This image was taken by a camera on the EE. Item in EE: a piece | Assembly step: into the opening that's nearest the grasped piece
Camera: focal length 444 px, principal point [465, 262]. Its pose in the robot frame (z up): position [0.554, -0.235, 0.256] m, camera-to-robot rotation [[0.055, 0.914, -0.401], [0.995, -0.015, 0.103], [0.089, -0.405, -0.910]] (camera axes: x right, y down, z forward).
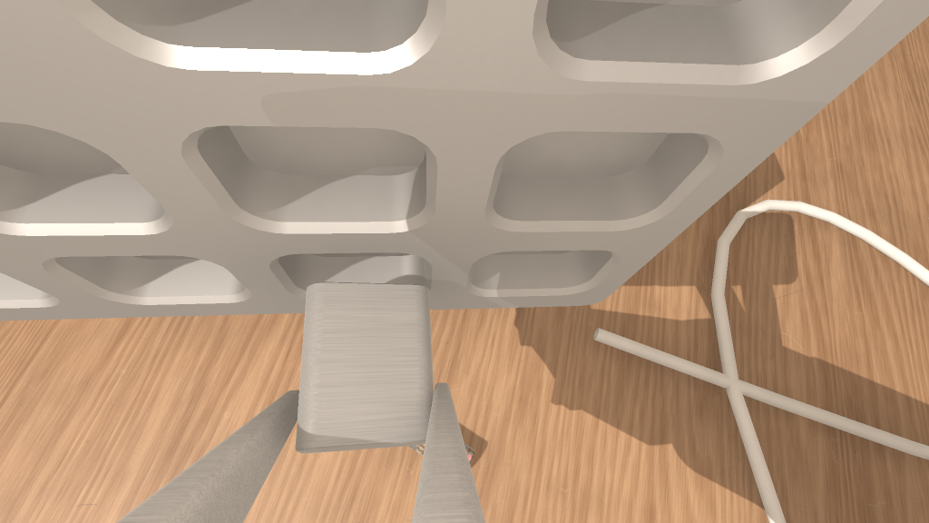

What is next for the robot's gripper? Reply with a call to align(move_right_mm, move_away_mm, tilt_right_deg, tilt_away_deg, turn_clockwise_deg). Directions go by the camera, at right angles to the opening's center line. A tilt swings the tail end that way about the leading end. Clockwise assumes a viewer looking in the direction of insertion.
align(-2.9, 1.2, -1, 0, -10)
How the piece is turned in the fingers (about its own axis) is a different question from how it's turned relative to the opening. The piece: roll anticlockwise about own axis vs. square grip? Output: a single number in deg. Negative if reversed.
-17.2
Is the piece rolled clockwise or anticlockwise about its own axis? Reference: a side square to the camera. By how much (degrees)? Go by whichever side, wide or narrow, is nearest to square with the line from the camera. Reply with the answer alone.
3.7° clockwise
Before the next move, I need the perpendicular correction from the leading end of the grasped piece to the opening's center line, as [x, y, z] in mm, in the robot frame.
[0.0, -3.1, -0.8]
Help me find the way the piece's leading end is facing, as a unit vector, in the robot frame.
[-1.00, -0.02, 0.00]
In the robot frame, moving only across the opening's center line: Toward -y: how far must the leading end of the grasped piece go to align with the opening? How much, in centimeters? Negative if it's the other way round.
+0.3
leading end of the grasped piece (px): [368, 298]
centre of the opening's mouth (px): [356, 279]
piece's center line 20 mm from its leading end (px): [367, 380]
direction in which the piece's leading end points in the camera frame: [-0.08, -0.91, 0.40]
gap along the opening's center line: 0.5 cm
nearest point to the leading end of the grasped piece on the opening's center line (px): [355, 299]
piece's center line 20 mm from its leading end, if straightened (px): [365, 380]
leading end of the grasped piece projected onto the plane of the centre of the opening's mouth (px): [368, 278]
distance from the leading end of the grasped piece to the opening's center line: 0.3 cm
